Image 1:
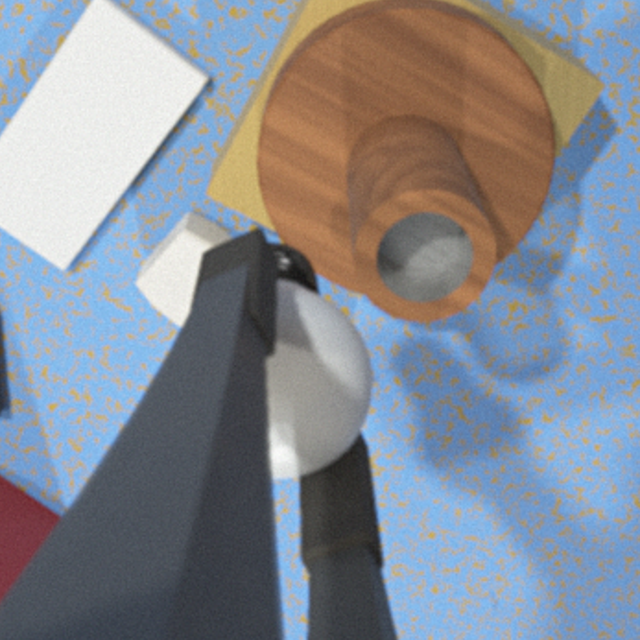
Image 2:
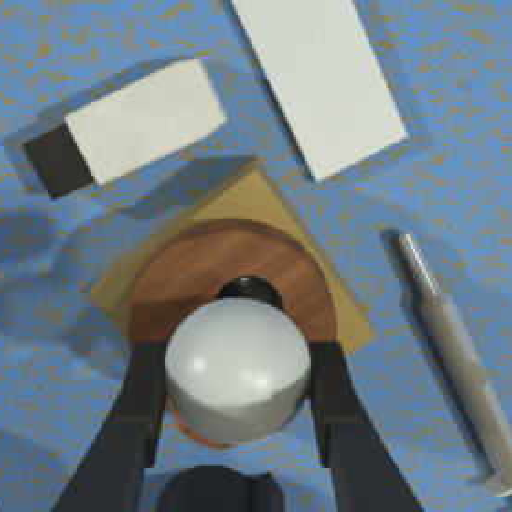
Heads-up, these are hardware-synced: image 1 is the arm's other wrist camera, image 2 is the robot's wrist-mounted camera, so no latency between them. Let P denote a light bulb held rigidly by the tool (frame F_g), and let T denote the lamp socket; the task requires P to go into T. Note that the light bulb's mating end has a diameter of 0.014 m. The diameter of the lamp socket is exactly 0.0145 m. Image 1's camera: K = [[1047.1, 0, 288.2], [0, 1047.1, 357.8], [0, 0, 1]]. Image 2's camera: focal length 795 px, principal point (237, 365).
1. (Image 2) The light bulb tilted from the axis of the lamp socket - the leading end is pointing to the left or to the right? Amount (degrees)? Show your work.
Leading end at (249, 306)
30 mm back along its center line: (237, 373)
If it were straight, that would be at (246, 366)
The difference has a component of 8.8 px to the left
At about 6.09 px/mm, that's 8.8 / 6.09 = 1.4 mm
Its back end leans asin(1.4 / 30) = 3° that way, so its leading end points to the right
Final answer: 3° right
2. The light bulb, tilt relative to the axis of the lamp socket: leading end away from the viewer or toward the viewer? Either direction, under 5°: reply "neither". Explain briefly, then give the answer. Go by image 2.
Leading end at (249, 306)
30 mm back along its center line: (237, 373)
If it were straight, that would be at (246, 366)
The difference has a component of 7.4 px away from the viewer
At about 5.57 px/mm, that's 7.4 / 5.57 = 1.3 mm
Its back end leans asin(1.3 / 30) = 2° that way, so its leading end points toward the viewer
Final answer: neither
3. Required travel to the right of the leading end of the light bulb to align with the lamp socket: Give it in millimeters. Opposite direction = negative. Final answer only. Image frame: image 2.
-4.4
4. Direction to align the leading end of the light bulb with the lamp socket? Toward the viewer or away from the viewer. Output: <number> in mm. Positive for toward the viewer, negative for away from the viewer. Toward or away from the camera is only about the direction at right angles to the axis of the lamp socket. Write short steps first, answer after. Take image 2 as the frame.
Image 2: leading end at (249, 306), lamp socket at (219, 404)
Image 1: leading end at (272, 282), lamp socket at (424, 258)
Let g be the gap along the axis, d the offset away from image 2's camera, and s the offset to the right in image 2
s ≈ 4.4 mm
In image 2 it looks -19.9 mm out along the axis: 0.44 g + 0.9 d - 0.03 s = -19.9
In image 1 it looks -22.9 mm across the axis (right is positive): 1.0 d - 0.08 s = -22.9
Solving: g = 1.2 mm, d = -22.5 mm
Final answer: -22.5
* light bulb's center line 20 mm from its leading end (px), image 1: (275, 346)
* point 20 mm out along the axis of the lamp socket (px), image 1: (437, 315)
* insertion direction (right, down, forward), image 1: [0.03, -0.47, 0.88]
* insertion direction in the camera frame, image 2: [0.02, -0.40, 0.92]
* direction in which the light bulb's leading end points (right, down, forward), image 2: [0.08, -0.43, 0.90]
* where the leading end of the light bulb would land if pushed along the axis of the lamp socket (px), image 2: (249, 304)
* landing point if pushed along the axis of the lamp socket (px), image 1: (272, 279)
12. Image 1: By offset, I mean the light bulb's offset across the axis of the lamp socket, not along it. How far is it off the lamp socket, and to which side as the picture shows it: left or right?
23.0 mm to the left
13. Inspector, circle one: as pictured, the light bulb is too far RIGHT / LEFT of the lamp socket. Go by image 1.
Left
